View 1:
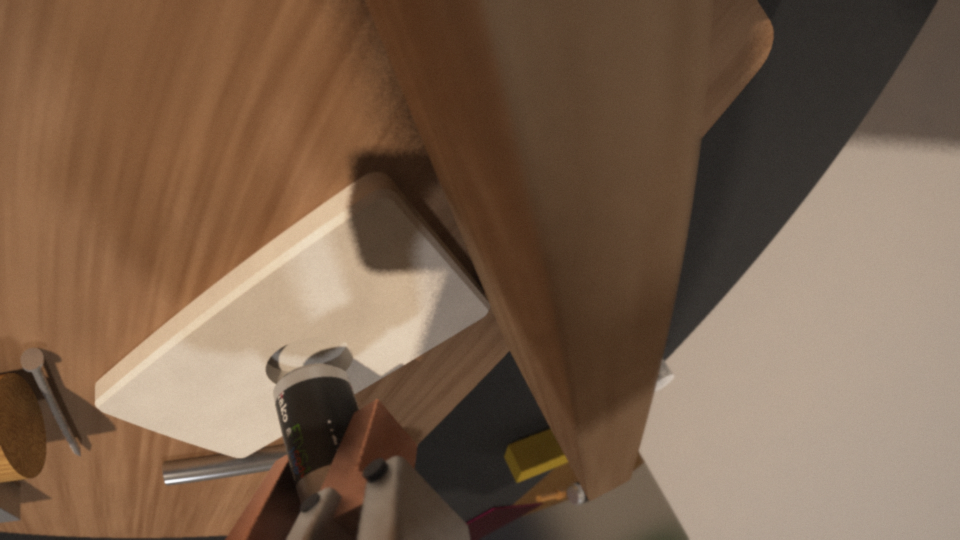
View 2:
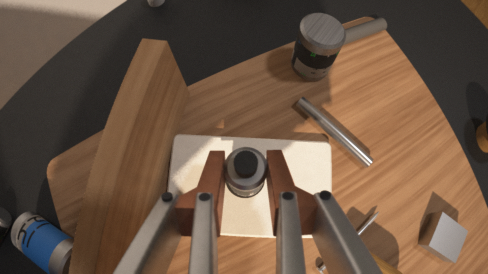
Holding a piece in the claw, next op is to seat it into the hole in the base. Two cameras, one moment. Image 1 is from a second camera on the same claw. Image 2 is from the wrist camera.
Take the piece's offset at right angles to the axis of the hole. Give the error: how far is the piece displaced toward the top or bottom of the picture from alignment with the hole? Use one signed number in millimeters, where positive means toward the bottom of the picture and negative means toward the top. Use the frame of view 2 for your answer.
+1 mm
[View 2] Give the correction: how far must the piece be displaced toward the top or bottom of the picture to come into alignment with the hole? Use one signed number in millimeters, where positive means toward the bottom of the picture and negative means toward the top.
-1 mm
